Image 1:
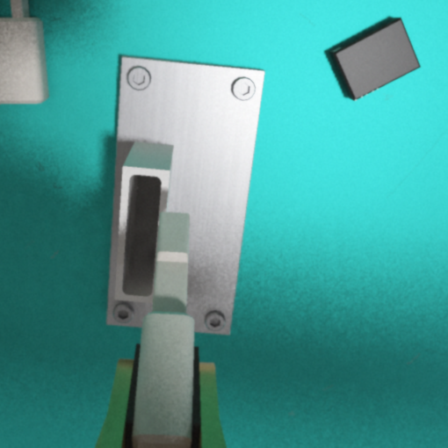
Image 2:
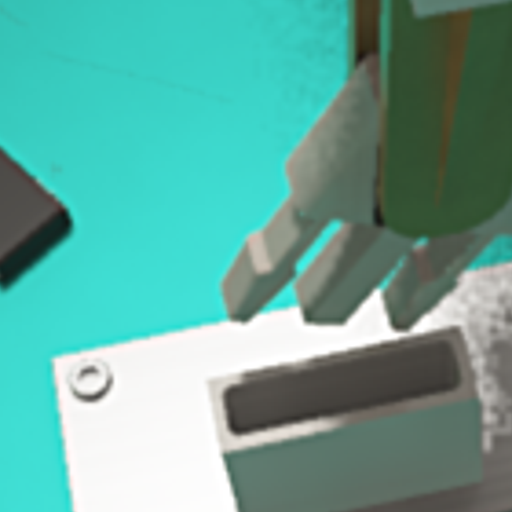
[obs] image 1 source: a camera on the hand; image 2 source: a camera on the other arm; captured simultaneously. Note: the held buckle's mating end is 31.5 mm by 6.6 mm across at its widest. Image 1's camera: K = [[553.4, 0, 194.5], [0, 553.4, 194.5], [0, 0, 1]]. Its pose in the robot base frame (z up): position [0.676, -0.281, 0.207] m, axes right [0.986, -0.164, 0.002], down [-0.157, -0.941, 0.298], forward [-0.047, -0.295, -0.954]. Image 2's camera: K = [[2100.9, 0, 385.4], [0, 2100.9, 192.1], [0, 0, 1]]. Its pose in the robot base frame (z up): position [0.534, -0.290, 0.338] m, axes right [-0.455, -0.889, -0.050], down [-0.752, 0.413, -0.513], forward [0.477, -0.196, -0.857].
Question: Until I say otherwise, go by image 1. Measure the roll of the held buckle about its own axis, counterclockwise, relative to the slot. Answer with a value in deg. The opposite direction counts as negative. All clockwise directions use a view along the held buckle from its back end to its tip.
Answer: 2.0
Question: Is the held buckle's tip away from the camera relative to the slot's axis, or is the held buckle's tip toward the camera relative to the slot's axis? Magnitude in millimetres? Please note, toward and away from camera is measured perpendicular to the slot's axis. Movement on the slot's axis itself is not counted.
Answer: Toward, 1.9 mm
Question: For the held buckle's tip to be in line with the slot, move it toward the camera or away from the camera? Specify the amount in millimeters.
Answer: Away, 1.9 mm
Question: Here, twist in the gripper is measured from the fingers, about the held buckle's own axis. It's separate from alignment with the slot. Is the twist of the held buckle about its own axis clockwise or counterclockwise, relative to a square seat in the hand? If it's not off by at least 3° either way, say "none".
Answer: none
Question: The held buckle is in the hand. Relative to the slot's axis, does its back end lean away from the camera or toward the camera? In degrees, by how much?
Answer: Away, 32.0°
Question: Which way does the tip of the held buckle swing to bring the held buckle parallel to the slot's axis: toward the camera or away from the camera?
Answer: Away
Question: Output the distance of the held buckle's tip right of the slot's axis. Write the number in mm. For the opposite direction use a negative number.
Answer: 8.2
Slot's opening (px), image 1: (141, 237)
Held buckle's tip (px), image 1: (173, 249)
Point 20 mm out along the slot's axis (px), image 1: (132, 271)
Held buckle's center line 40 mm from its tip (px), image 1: (163, 421)
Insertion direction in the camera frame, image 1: [0.00, -0.30, 0.95]
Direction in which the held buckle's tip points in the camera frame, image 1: [0.02, -0.76, 0.65]
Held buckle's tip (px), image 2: (316, 308)
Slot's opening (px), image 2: (341, 387)
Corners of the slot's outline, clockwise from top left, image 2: (219, 387), (451, 337), (464, 388), (229, 438)
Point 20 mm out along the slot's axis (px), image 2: (331, 320)
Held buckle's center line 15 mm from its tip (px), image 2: (367, 247)
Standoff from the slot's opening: 8.6 mm
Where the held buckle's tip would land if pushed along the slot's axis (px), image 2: (321, 336)
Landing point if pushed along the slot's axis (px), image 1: (174, 236)
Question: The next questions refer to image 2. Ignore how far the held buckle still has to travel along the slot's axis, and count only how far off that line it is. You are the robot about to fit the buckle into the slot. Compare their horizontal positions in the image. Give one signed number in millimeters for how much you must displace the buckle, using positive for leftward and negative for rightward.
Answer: -1.7 mm
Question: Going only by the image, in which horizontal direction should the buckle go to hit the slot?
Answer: Rightward
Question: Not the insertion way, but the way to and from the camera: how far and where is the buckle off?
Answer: 8.3 mm too far from the camera
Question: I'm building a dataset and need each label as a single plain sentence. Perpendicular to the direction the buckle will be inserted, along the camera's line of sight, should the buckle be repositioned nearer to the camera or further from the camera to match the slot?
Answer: It should be repositioned nearer to the camera.
